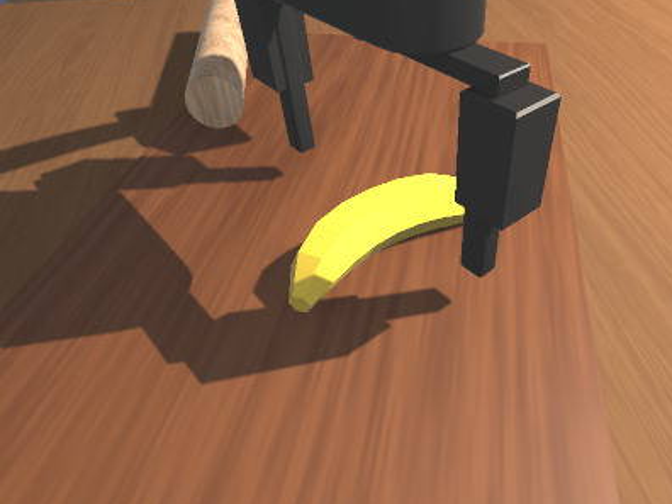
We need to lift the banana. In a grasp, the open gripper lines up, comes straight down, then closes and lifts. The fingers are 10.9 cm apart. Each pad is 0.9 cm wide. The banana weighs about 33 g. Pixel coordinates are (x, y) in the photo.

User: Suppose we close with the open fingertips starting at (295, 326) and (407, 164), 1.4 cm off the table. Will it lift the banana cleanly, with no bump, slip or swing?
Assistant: No
